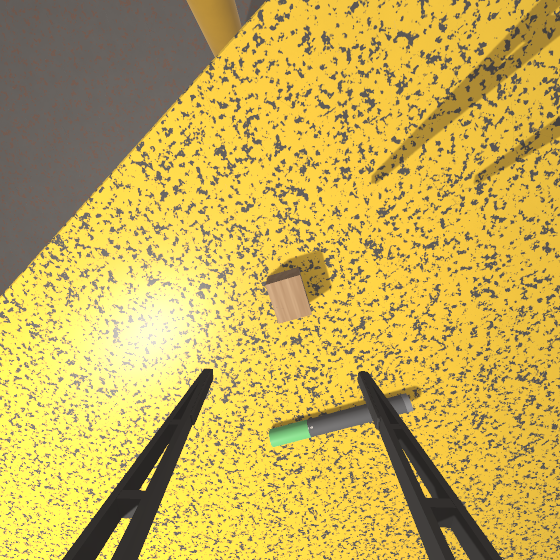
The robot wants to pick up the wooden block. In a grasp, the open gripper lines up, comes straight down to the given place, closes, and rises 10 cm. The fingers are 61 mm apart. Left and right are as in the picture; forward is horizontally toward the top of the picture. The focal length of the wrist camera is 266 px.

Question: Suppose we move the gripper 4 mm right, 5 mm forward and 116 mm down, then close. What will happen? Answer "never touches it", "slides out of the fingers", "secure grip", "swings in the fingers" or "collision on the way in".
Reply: secure grip
